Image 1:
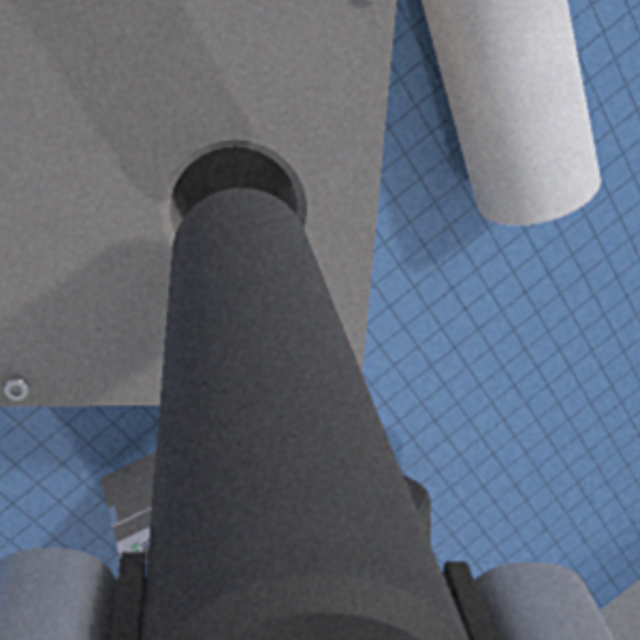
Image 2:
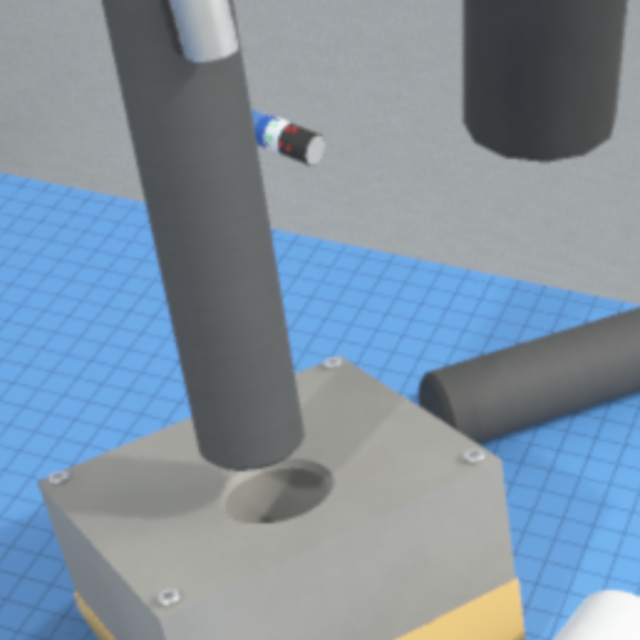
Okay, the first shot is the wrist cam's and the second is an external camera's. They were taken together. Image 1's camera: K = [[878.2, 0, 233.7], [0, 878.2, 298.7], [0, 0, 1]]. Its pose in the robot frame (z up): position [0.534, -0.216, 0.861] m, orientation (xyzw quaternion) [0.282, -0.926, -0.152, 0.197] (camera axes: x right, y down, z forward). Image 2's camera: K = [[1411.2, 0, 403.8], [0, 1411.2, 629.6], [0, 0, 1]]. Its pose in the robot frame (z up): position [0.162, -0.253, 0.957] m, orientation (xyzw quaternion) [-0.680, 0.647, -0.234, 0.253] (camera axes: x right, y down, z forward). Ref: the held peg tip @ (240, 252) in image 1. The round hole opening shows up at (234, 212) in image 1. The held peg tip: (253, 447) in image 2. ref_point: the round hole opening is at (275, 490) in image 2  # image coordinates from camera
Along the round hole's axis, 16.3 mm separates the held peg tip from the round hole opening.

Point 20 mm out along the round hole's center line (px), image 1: (237, 242)
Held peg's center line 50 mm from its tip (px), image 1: (254, 348)
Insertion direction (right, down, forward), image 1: [-0.04, -0.40, 0.91]
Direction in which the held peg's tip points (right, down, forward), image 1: [-0.04, -0.36, 0.93]
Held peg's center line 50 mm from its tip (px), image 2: (220, 277)
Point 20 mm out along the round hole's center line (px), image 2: (260, 429)
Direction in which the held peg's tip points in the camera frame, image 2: [0.10, 0.80, 0.59]
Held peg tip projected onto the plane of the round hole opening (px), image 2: (264, 496)
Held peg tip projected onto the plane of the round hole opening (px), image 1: (237, 227)

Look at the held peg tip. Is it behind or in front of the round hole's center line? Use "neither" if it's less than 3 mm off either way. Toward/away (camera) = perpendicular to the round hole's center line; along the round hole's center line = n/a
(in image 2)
neither

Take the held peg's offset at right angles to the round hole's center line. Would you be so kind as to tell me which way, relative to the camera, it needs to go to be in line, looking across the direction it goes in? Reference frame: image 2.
Away from the camera

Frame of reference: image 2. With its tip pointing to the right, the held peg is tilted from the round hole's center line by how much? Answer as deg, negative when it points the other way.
-2

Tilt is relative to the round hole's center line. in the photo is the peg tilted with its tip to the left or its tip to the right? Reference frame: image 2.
left

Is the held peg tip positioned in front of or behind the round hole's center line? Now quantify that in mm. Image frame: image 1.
Behind, 3.9 mm

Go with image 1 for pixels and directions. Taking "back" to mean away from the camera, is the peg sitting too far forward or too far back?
too far back

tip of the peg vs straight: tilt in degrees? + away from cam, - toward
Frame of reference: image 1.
+3°

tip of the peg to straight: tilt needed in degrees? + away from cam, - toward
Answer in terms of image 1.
-3°
